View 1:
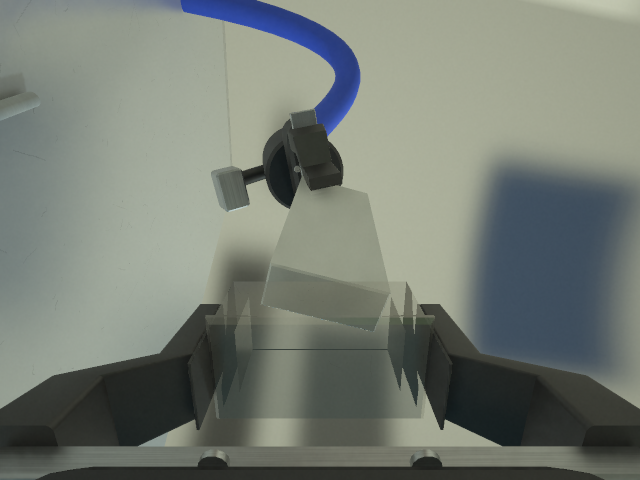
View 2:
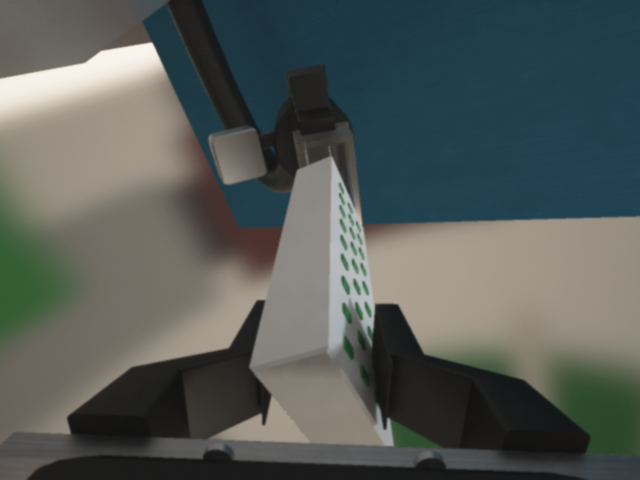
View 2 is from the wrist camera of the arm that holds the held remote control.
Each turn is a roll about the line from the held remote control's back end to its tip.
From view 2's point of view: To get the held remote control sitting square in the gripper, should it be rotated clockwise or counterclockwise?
Clockwise
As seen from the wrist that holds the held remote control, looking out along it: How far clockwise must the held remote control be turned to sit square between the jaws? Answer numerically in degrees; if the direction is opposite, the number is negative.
+24
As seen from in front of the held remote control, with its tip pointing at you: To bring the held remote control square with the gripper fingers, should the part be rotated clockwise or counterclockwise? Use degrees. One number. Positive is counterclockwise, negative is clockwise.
+24
